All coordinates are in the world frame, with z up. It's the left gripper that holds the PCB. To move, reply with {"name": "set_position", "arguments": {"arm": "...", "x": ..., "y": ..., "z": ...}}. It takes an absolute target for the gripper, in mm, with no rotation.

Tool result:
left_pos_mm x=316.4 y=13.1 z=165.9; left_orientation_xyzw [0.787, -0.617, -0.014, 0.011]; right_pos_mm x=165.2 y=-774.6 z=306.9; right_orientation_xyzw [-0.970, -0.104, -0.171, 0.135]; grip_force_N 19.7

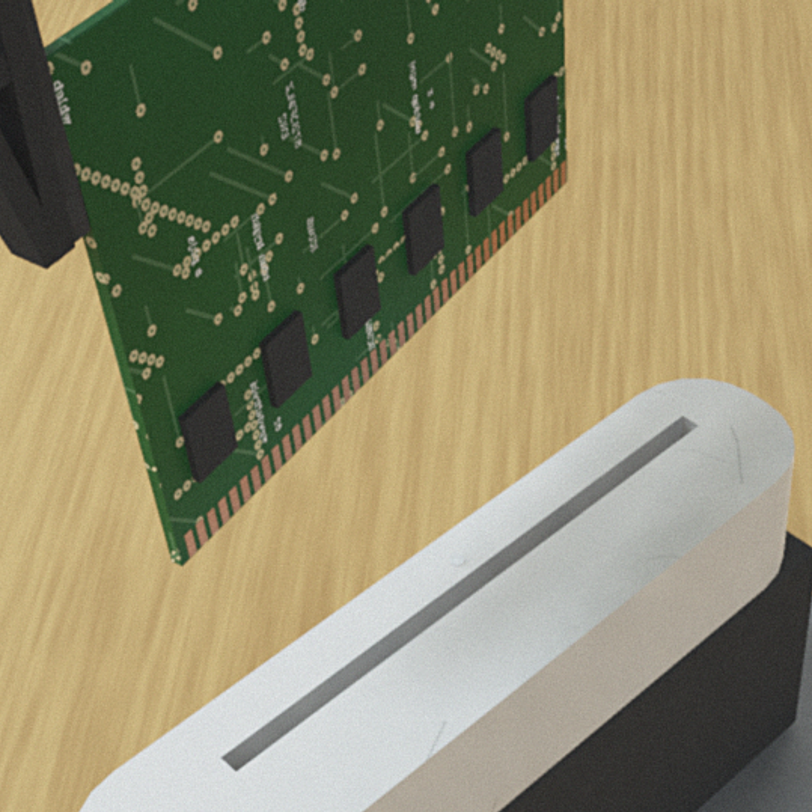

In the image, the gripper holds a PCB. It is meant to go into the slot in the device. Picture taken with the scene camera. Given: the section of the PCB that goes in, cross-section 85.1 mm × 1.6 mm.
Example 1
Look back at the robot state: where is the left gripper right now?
x=316.4 y=13.1 z=165.9
